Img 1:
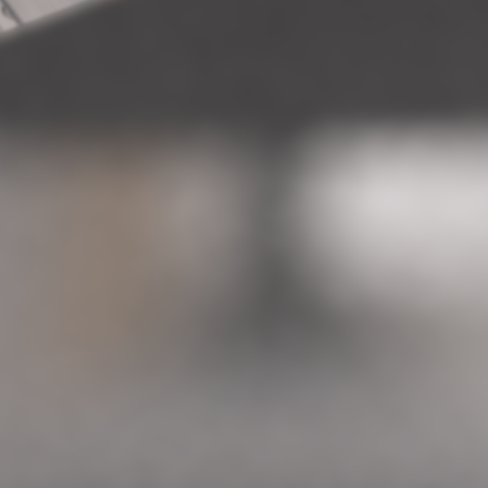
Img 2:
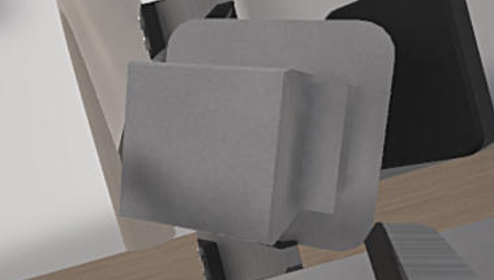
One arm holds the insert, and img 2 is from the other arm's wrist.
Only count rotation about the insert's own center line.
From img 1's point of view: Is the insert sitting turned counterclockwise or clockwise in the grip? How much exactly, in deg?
counterclockwise, 20 degrees
